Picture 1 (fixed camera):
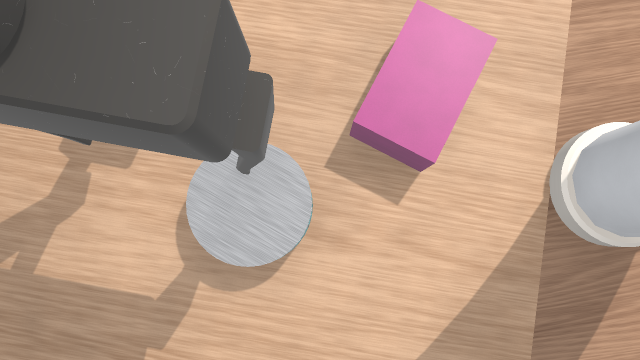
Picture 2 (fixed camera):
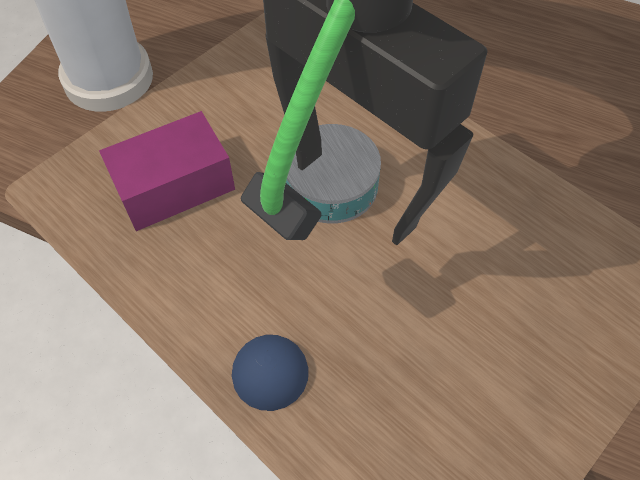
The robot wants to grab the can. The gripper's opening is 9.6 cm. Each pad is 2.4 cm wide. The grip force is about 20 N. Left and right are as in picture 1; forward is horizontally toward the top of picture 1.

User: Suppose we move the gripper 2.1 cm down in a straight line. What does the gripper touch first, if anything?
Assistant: Nothing
